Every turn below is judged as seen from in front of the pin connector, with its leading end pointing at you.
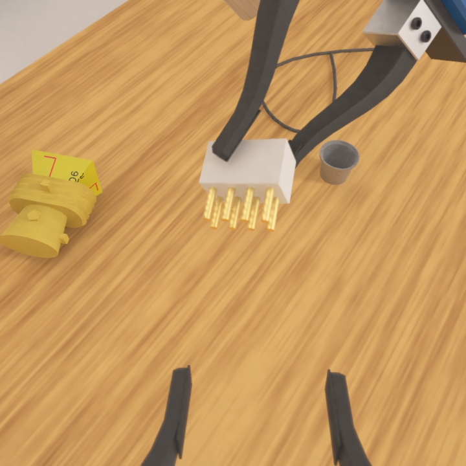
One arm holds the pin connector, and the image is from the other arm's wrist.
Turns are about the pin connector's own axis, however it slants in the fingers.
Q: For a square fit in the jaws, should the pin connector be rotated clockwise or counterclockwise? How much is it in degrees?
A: Counterclockwise, 27°

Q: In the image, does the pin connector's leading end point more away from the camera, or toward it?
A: Toward
